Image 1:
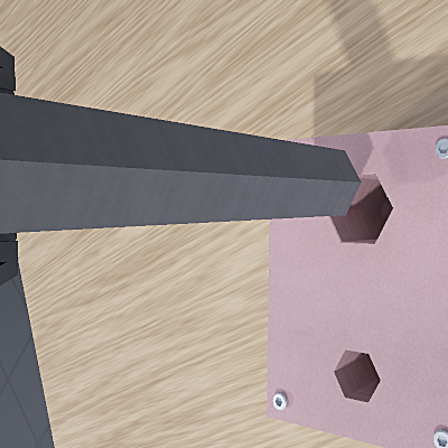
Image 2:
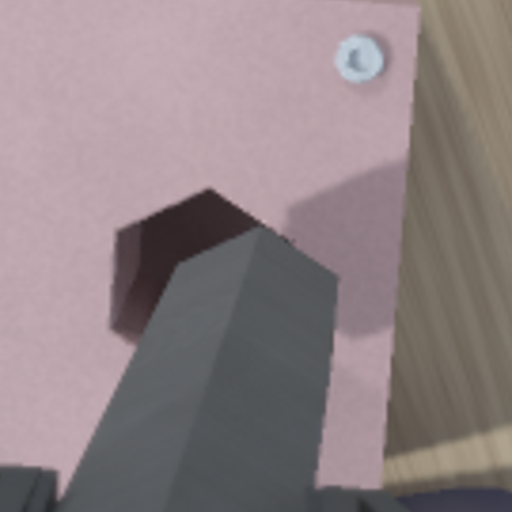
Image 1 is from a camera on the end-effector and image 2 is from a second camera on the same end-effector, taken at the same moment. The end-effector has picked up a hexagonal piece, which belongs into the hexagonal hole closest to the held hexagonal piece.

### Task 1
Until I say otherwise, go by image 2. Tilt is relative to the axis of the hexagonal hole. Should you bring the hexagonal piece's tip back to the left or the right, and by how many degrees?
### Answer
The left, 2°
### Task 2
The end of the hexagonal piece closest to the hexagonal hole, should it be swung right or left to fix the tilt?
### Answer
It should be swung left.
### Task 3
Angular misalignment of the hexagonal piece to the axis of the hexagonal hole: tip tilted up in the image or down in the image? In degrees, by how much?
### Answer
up, 1 deg
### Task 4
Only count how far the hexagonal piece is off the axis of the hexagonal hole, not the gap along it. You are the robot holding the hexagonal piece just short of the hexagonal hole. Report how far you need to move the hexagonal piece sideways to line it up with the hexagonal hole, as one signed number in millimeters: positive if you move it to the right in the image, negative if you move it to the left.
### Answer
-5.6 mm
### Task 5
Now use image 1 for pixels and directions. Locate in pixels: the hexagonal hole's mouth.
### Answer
[358, 208]
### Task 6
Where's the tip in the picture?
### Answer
[329, 183]
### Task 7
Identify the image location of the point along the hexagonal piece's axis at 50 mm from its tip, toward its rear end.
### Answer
[126, 172]
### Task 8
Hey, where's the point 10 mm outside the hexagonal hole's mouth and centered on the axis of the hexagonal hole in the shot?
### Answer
[335, 207]
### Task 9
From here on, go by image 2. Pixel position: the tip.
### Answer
[255, 314]
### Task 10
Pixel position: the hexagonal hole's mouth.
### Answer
[202, 287]
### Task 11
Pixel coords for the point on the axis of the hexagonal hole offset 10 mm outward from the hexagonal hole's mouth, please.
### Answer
[196, 310]
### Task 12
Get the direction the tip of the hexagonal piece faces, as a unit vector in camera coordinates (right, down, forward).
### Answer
[-0.09, -0.20, 0.98]
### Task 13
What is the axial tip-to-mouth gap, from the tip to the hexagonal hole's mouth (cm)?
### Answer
1.18 cm
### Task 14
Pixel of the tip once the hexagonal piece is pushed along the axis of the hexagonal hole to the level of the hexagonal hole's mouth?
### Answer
[260, 286]
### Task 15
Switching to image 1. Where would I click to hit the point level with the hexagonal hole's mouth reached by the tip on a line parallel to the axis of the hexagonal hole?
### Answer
[356, 186]
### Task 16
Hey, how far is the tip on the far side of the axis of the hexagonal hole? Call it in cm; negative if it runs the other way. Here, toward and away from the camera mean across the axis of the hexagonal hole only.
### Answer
0.09
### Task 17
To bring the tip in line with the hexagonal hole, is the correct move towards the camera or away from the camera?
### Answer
towards
